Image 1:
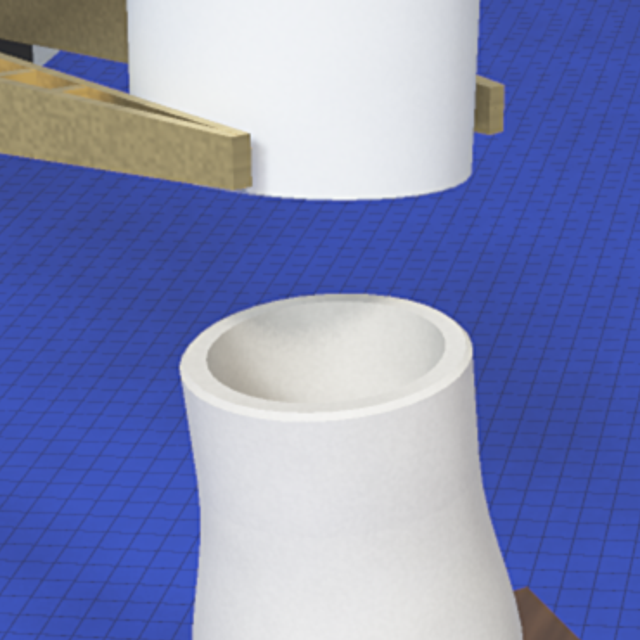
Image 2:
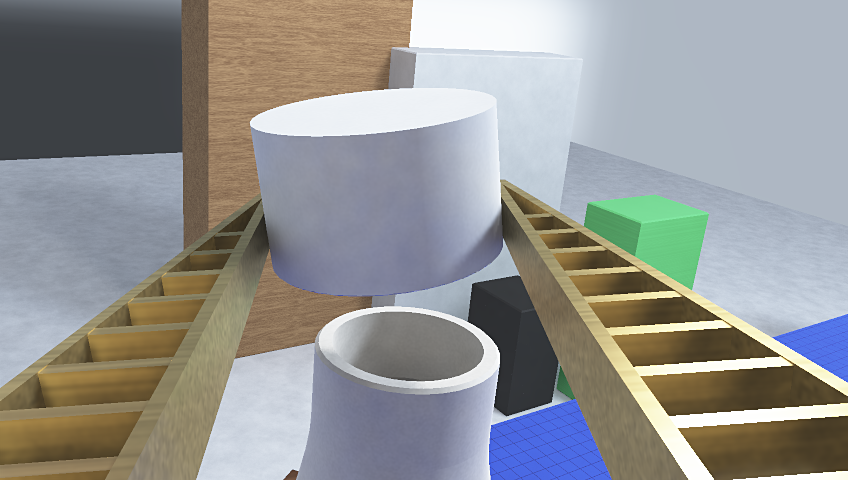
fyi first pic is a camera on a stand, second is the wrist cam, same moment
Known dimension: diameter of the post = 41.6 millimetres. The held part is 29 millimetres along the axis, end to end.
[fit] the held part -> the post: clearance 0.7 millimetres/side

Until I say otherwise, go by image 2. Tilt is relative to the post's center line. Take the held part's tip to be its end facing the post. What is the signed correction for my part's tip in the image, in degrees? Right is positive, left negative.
-10°

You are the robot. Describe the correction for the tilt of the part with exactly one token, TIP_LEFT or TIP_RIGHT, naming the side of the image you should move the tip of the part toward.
TIP_LEFT

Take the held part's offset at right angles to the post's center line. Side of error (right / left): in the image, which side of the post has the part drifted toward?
Left

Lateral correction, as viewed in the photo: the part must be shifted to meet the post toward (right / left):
Right

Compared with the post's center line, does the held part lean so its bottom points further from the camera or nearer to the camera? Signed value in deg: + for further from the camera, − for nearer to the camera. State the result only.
+1

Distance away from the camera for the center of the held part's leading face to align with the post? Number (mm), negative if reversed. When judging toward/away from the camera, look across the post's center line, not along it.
+7.8

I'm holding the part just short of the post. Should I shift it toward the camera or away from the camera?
I should shift it away from the camera.
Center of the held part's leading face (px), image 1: (304, 160)
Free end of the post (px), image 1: (326, 349)
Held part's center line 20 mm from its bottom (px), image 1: (305, 12)
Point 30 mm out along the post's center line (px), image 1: (304, 145)
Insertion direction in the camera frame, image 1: [0.00, 0.83, 0.56]
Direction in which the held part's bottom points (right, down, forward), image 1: [-0.09, 0.89, 0.44]
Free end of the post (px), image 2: (408, 343)
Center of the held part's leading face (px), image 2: (388, 249)
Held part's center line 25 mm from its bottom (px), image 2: (375, 128)
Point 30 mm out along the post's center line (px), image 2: (420, 215)
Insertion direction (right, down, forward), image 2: [-0.09, 0.94, 0.32]
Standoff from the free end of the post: 24.5 mm
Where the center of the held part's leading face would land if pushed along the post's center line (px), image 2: (379, 357)
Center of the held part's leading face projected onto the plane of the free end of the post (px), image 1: (322, 322)
